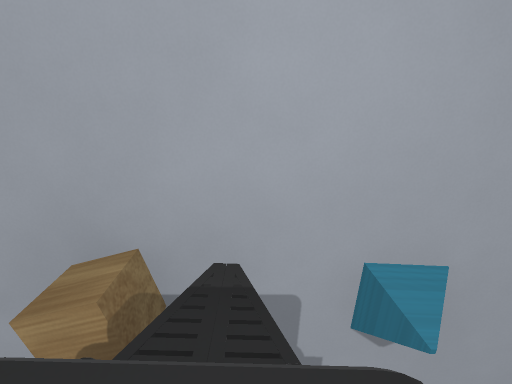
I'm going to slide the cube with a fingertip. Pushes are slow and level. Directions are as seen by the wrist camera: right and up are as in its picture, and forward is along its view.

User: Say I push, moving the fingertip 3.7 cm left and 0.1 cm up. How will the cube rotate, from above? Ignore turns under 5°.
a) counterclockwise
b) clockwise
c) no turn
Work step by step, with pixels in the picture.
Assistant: The push goes from (226, 271) to (126, 268).
In the picture, it goes mostly left.
The center of mass is at (101, 313). Projected to the push's height, it's at (112, 297).
The push's line passes above the center of mass.
Pushing left, above the center of mass, turns it counterclockwise.
Answer: a

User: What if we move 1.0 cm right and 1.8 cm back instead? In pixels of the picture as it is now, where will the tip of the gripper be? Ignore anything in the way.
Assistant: (252, 288)
